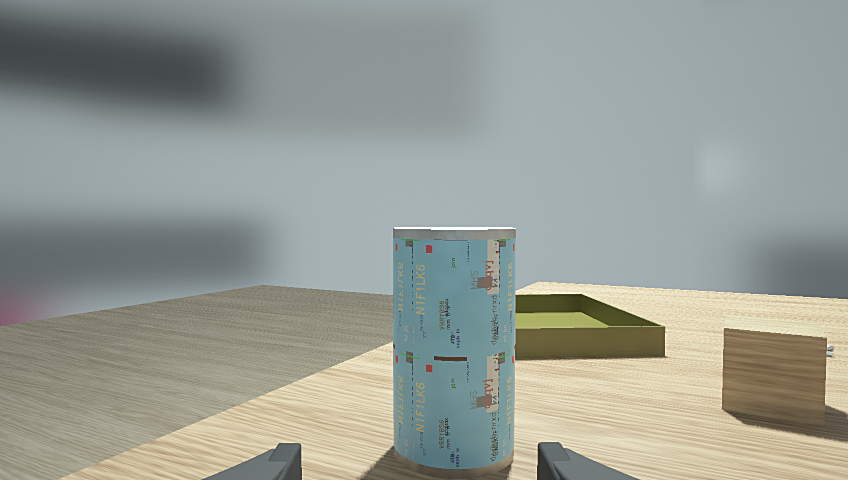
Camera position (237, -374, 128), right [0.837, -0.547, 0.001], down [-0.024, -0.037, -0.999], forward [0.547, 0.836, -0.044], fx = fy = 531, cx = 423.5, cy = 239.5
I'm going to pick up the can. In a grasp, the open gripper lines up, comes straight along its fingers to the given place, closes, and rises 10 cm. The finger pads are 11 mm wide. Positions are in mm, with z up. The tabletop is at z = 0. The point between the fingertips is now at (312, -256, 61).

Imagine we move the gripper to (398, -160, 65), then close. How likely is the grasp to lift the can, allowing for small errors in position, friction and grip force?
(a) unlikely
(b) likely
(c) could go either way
c

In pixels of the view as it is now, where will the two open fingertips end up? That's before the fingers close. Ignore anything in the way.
(397, 341) and (520, 341)

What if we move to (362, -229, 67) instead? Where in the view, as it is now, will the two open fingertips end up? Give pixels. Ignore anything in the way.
(408, 385) and (582, 385)
